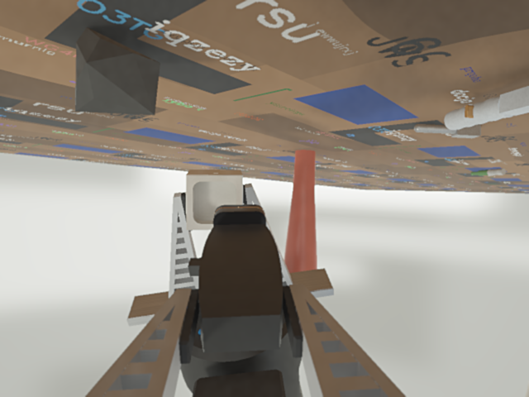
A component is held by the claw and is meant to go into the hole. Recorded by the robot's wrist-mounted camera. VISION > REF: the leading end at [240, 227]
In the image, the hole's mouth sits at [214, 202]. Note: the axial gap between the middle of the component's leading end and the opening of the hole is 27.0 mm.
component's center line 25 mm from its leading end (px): [240, 254]
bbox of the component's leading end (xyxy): [215, 204, 263, 249]
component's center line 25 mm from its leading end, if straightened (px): [243, 247]
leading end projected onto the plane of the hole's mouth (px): [237, 212]

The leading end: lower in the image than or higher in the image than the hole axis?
lower

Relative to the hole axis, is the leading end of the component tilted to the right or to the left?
right

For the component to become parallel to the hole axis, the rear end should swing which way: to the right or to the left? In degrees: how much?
2.6 deg right

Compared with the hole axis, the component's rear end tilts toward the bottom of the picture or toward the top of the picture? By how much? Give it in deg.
5.4 deg down

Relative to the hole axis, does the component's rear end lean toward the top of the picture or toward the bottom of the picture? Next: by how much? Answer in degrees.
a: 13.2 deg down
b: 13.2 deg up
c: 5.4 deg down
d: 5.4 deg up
c

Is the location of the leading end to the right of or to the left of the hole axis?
right

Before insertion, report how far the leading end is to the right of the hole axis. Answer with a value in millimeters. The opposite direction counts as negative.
10.4

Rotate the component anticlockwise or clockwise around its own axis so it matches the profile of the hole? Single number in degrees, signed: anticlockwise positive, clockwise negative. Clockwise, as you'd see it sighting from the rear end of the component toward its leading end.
-1.5
